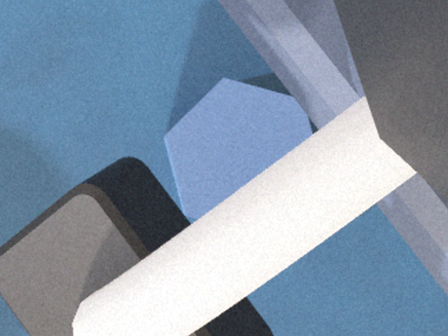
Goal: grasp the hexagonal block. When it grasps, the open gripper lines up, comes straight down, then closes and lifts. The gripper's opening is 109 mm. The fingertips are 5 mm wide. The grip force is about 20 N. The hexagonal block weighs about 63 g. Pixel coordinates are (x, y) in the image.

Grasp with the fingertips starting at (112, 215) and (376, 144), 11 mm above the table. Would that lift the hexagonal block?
Yes
